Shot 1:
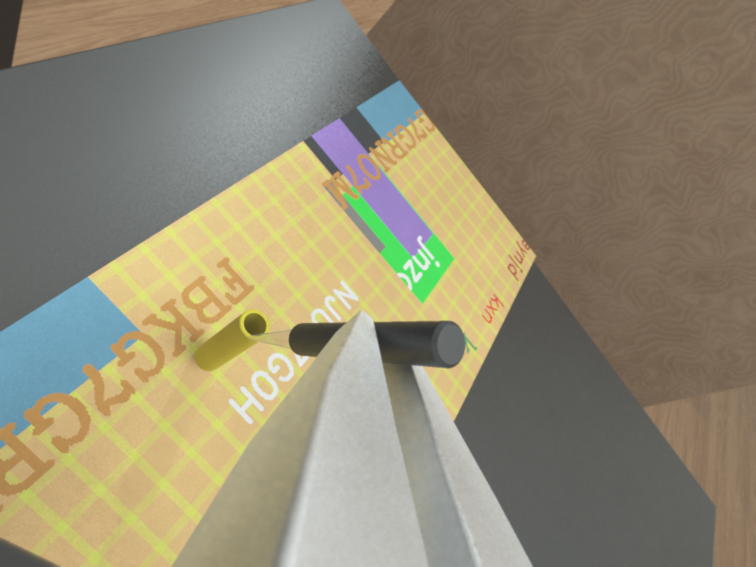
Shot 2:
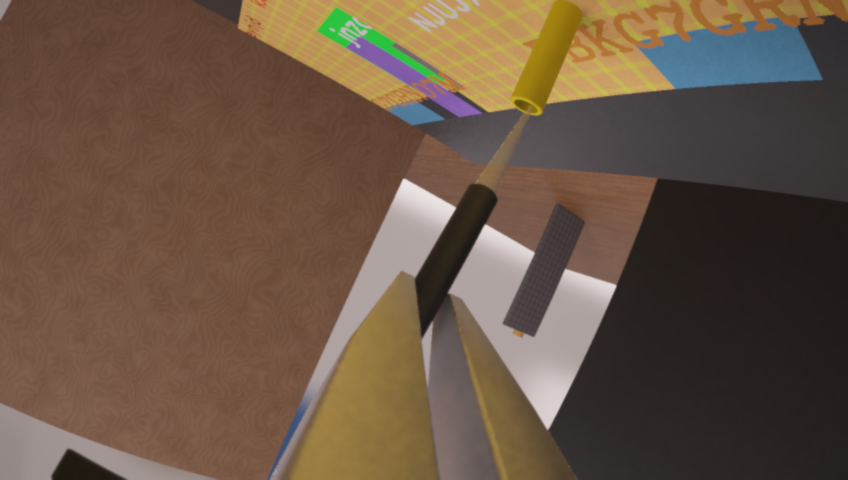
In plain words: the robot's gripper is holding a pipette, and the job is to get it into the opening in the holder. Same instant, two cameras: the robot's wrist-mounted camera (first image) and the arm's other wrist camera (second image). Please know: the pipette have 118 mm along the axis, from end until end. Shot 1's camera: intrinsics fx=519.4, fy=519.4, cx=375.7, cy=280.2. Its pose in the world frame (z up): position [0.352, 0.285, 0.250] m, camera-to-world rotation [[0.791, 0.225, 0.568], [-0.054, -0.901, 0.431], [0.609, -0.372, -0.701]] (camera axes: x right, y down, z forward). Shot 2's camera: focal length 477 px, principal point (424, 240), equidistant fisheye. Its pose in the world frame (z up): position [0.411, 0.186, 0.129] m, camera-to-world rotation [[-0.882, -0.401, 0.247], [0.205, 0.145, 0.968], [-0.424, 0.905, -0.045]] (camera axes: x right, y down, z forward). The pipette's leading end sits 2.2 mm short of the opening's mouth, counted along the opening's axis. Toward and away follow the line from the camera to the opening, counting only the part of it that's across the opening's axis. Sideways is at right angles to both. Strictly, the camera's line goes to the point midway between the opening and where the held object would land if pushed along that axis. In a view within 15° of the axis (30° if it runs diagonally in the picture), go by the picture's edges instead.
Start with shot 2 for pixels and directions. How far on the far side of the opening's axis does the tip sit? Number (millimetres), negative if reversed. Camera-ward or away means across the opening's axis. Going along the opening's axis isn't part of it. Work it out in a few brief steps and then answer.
Shot 2: tip at (530, 106), opening at (525, 106)
Shot 1: tip at (250, 337), opening at (255, 324)
Let g be the gap along the axis, d the offset away from shot 2's camera, and s the offset to the right in shot 2
s ≈ 1.9 mm
In shot 2 it looks -0.8 mm out along the axis: 0.93 g + 0.38 d = -0.8
In shot 1 it looks 3.2 mm across the axis (down is positive): -0.62 d - 0.79 s = 3.2
Solving: g = 2.2 mm, d = -7.6 mm
=> -7.6
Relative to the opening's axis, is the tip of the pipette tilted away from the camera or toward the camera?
Away
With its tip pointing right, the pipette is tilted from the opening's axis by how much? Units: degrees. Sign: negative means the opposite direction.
4
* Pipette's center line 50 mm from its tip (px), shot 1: (310, 339)
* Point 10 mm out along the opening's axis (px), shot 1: (265, 317)
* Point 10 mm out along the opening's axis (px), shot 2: (516, 127)
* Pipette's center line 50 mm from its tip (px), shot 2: (476, 205)
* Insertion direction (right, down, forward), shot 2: [0.42, -0.90, 0.05]
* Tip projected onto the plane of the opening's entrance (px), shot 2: (532, 101)
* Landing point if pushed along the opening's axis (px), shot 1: (247, 339)
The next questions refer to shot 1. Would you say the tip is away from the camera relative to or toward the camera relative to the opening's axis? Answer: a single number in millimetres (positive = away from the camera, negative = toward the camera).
-7.1
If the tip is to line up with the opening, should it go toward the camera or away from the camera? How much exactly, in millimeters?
Away, 7.1 mm
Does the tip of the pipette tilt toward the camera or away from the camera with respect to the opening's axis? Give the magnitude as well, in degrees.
Away, 12°
